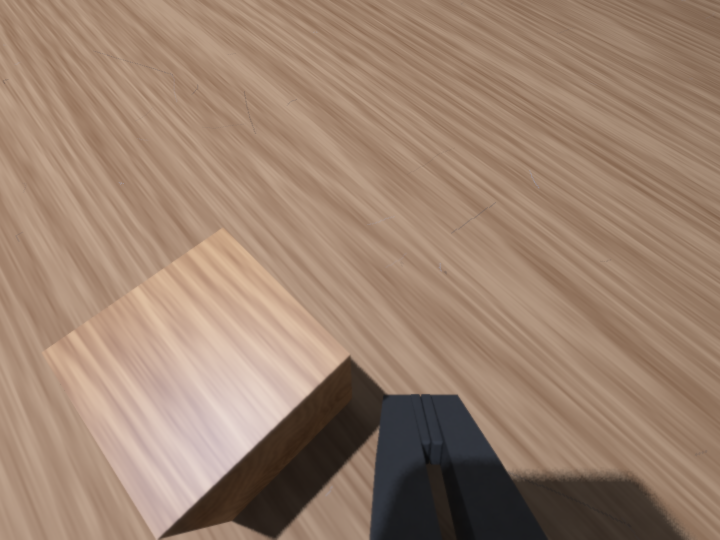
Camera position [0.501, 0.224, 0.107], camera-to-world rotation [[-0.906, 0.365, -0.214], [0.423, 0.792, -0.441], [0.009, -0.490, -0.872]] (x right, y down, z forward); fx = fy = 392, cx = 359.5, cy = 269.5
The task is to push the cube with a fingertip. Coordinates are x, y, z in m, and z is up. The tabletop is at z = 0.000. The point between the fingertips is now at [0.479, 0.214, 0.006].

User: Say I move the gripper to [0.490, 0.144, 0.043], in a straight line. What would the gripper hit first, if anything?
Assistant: The cube
